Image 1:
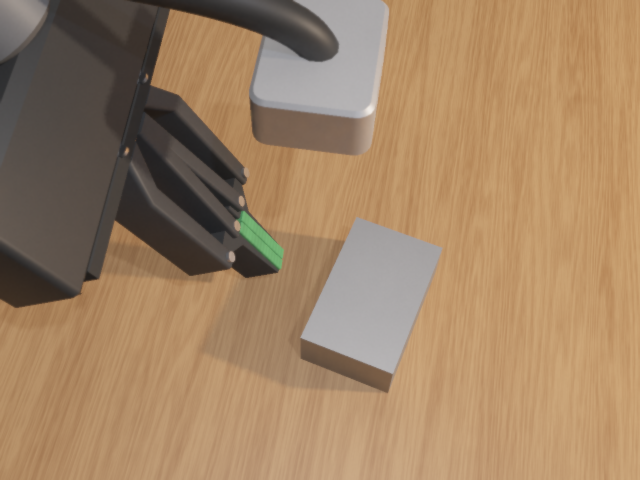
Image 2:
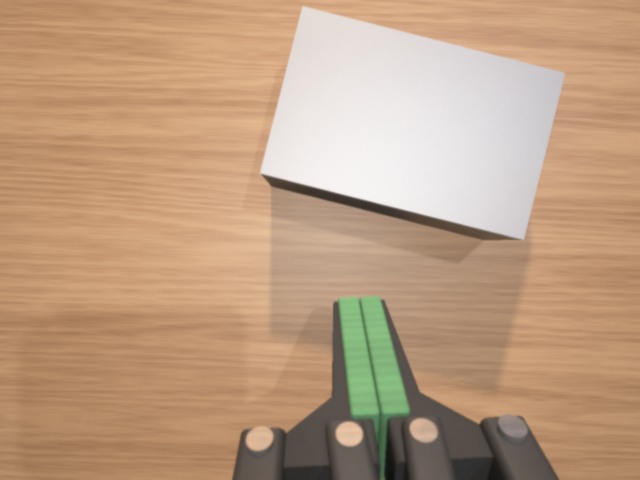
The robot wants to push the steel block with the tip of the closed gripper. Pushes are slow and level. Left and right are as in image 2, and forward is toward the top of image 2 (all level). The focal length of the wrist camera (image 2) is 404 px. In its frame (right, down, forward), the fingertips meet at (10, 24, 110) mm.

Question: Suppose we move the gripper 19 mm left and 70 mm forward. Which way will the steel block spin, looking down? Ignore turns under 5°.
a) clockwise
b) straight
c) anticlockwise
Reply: a

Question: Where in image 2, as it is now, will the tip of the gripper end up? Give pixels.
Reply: (290, 71)

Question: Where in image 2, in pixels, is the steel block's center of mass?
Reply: (403, 135)

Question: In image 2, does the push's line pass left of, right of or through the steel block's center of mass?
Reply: Left of it
